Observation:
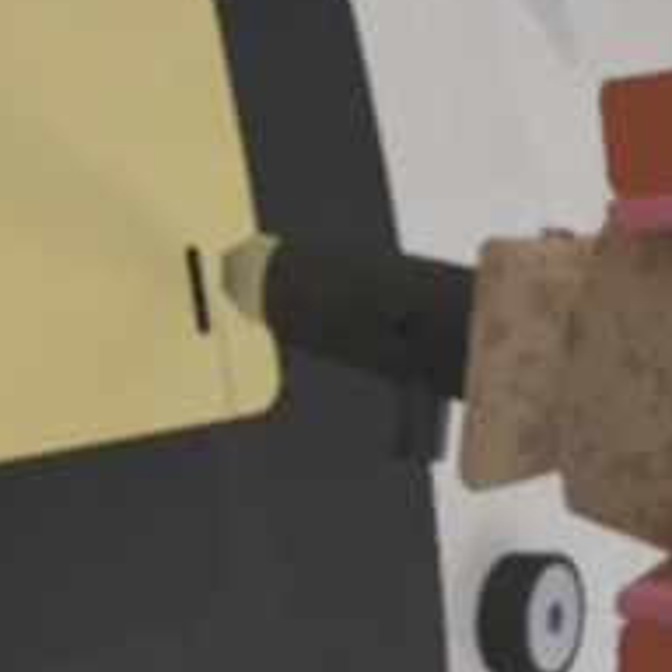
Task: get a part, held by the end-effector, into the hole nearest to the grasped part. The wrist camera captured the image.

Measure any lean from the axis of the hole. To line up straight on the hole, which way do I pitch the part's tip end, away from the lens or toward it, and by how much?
Toward the lens, 10.1°

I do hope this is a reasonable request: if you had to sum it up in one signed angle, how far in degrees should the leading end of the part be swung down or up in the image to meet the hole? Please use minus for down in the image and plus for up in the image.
-16.2°

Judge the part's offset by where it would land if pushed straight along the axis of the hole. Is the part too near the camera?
No

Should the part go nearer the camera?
Yes

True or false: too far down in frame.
False

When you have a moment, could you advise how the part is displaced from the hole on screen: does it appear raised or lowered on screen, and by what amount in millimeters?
Raised, 2 mm

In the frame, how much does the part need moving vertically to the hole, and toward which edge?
2 mm, toward the bottom edge
